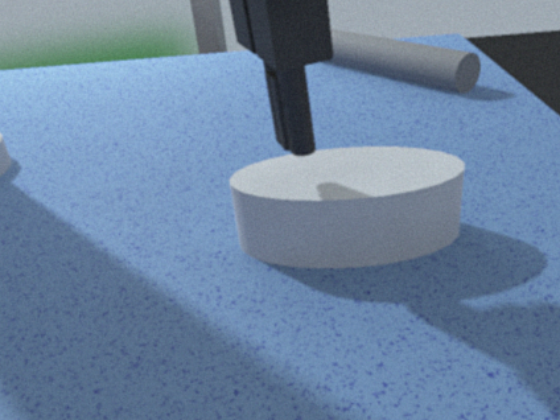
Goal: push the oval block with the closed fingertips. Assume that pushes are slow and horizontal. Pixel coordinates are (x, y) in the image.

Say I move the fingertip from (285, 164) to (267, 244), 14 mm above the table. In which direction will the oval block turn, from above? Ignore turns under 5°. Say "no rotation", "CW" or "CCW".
CCW
